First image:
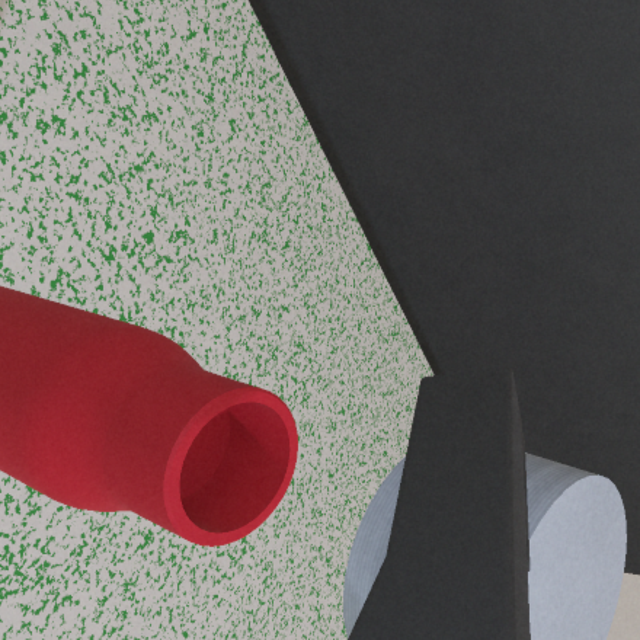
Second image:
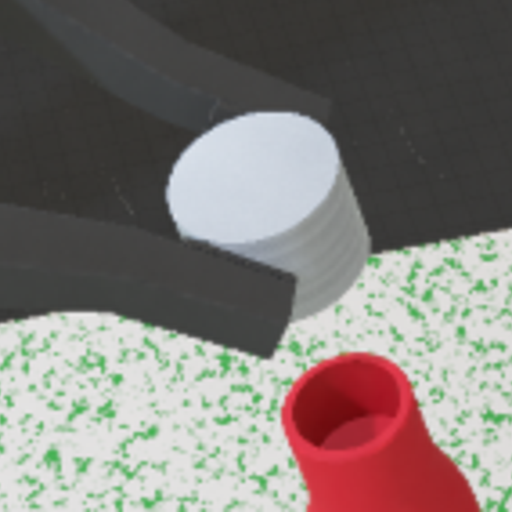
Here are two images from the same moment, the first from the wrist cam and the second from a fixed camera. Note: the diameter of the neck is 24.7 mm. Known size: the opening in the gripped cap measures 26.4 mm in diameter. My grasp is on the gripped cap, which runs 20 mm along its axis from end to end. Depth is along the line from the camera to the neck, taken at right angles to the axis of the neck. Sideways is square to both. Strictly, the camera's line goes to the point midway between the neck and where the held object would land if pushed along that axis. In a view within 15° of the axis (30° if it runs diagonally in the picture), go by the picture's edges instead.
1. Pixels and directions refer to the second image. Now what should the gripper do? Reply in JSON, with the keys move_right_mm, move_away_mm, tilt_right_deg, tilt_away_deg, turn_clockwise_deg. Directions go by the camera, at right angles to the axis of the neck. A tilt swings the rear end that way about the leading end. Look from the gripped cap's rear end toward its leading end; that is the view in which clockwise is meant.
{"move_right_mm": 0.4, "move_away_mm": -0.2, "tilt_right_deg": 0, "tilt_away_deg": 0, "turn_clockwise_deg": 0}
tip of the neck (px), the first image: (238, 467)
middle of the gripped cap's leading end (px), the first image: (427, 548)
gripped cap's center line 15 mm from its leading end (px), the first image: (526, 589)
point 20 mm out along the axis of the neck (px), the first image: (330, 505)
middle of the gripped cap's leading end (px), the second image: (285, 259)
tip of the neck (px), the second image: (346, 404)
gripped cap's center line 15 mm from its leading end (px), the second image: (261, 198)
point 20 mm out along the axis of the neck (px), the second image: (316, 329)
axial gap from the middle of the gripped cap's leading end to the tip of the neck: 37.9 mm
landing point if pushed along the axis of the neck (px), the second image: (343, 404)
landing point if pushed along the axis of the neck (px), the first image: (235, 469)
